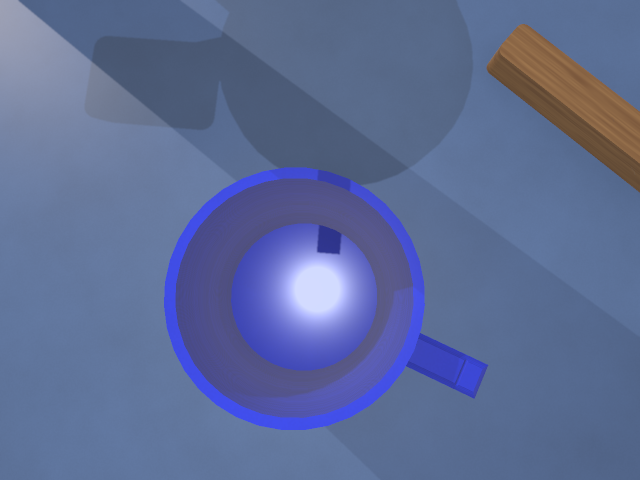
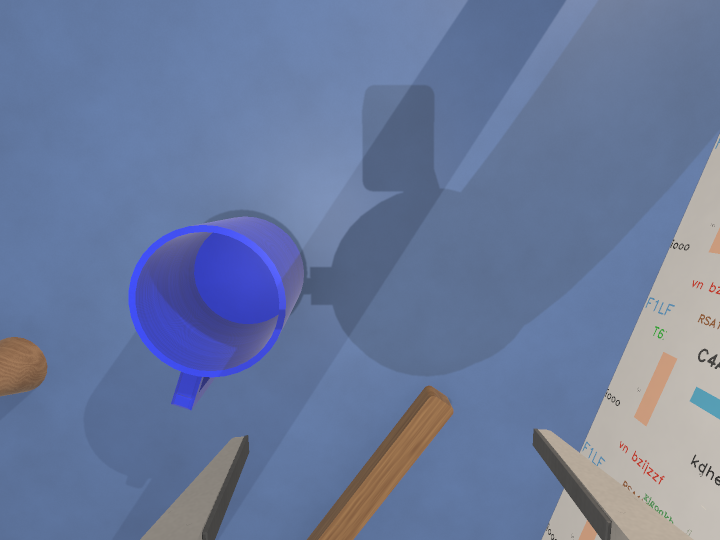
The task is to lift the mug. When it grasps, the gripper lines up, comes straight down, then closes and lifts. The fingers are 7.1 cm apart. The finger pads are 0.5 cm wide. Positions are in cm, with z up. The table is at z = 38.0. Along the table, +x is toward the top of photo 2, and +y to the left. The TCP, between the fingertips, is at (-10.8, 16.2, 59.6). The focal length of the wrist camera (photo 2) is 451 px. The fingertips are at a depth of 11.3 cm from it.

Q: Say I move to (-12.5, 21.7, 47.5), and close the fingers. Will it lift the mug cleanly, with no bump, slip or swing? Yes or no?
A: No
